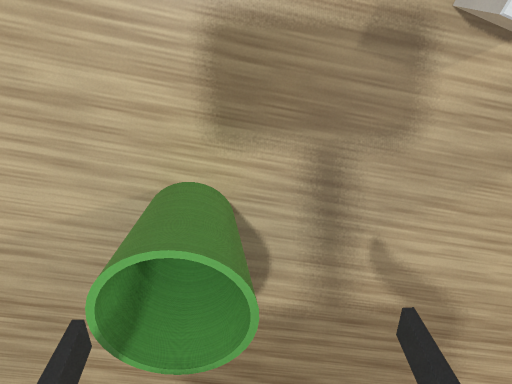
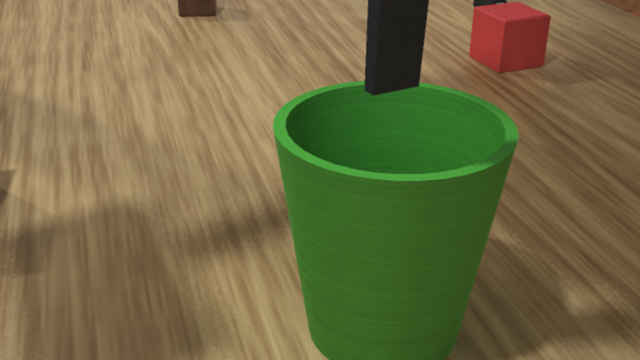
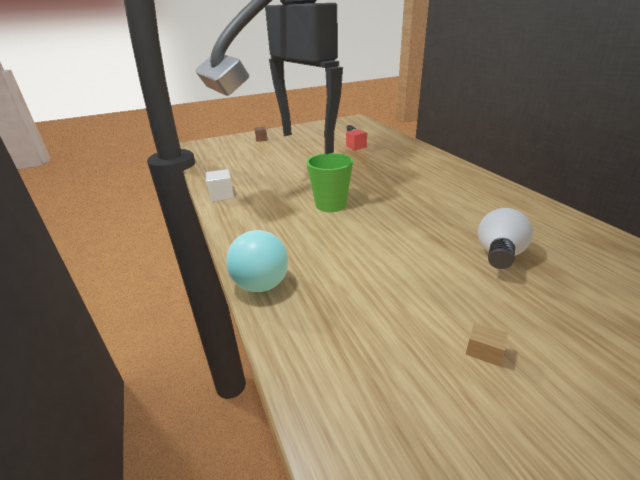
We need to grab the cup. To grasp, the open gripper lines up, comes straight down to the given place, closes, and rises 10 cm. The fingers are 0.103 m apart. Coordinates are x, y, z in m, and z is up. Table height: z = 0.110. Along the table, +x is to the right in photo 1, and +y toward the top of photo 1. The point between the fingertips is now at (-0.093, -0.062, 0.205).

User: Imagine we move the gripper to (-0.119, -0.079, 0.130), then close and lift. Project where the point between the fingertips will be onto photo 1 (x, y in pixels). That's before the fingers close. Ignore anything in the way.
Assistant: (191, 238)

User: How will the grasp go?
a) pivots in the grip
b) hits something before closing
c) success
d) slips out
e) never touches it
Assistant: c

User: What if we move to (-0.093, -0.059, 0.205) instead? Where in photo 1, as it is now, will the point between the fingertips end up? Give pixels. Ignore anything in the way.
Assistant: (245, 320)

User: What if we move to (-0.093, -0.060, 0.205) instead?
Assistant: (245, 323)
